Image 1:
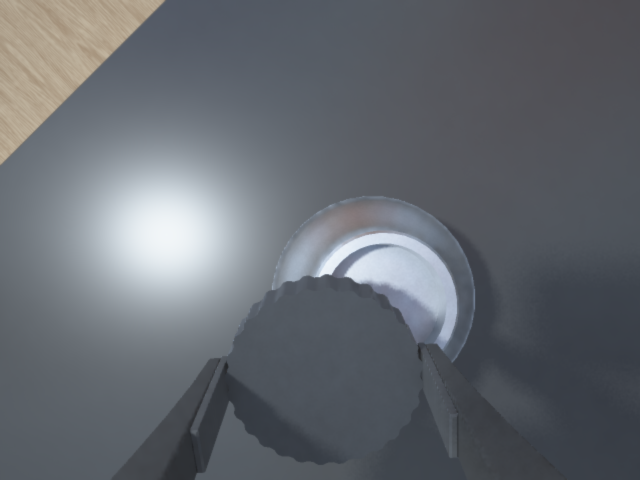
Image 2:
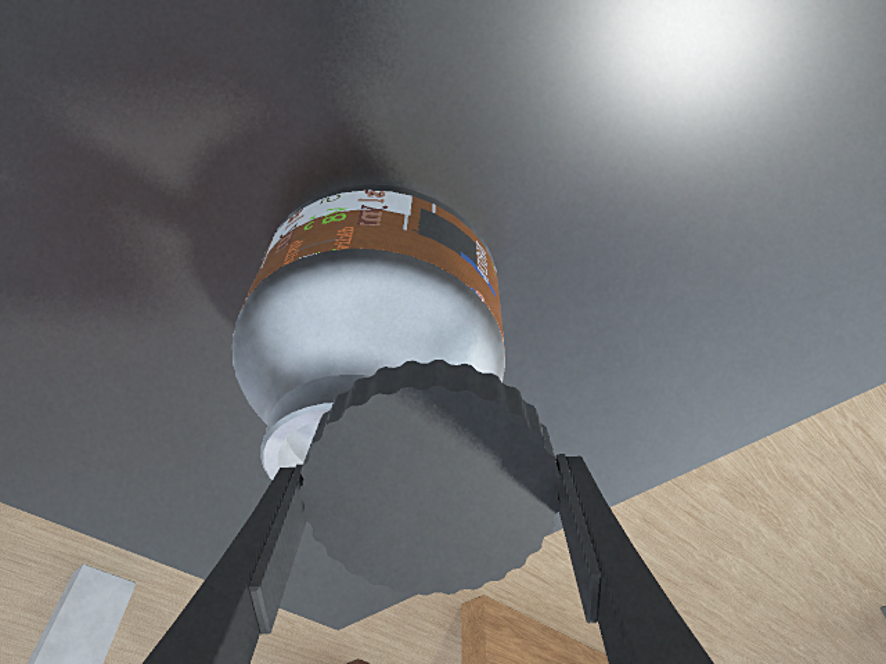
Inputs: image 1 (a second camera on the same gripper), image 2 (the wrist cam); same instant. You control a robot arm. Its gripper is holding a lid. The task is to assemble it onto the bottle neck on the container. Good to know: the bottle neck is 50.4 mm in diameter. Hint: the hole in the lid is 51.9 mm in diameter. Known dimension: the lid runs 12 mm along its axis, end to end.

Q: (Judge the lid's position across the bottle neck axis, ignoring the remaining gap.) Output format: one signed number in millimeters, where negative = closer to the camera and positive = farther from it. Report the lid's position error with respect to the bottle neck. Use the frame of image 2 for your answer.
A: -18.2
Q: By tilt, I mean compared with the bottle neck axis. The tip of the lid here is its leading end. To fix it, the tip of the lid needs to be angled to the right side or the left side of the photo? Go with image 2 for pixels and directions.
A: It needs to be angled to the left side.
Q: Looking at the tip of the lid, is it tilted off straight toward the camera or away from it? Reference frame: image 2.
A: Away
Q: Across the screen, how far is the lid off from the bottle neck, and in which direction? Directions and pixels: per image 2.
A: 18.9 mm to the right
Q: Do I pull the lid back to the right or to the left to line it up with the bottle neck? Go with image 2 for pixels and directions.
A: left
